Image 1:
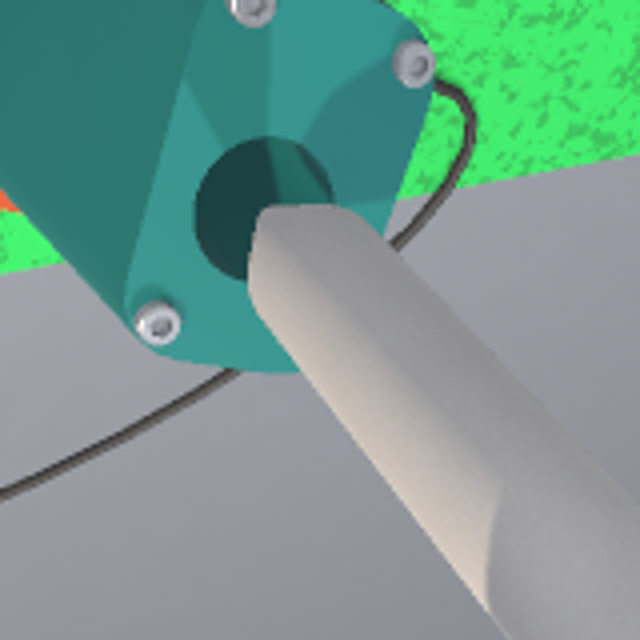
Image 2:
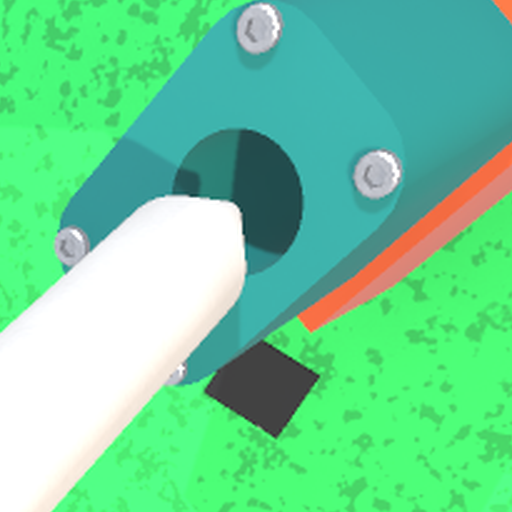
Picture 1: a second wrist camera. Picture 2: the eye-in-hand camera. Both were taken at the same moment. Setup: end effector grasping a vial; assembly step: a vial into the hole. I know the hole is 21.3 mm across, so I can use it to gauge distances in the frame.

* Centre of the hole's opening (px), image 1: [265, 212]
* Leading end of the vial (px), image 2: [225, 217]
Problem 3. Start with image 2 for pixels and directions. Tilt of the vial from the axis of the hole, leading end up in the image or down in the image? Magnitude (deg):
8.8 deg up
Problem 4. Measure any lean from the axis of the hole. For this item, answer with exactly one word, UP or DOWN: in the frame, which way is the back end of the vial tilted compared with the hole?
DOWN
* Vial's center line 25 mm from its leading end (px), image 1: [342, 302]
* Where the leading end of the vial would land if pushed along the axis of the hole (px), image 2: [238, 210]
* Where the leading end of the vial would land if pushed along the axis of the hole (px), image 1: [259, 209]
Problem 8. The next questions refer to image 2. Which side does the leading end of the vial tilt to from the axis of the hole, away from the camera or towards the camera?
Away
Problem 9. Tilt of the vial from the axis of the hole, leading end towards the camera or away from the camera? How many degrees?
2.5 deg away
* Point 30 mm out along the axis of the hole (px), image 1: [378, 314]
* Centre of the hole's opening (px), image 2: [235, 204]
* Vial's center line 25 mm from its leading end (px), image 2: [155, 287]
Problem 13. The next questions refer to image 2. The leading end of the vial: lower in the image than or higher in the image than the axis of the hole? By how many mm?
1 mm lower
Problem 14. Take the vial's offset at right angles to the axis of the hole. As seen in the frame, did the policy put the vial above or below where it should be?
Below
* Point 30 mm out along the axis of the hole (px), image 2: [128, 261]
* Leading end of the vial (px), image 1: [274, 223]
